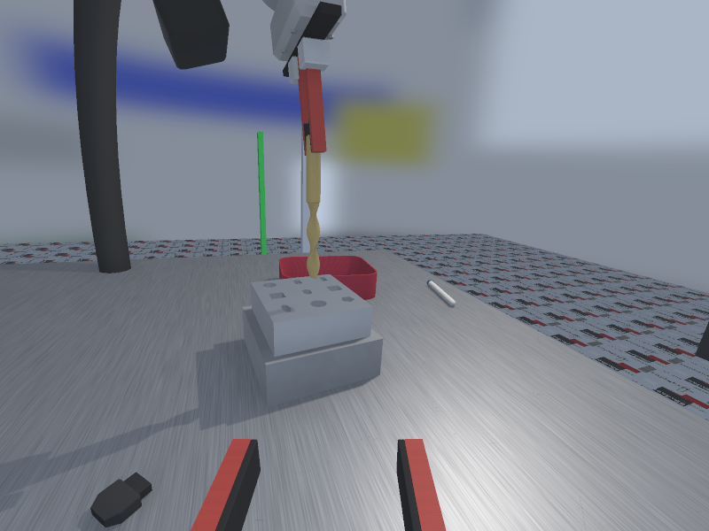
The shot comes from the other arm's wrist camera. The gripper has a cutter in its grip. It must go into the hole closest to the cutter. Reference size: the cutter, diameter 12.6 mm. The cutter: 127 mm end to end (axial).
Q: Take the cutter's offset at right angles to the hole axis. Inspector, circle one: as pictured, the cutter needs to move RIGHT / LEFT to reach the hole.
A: Right
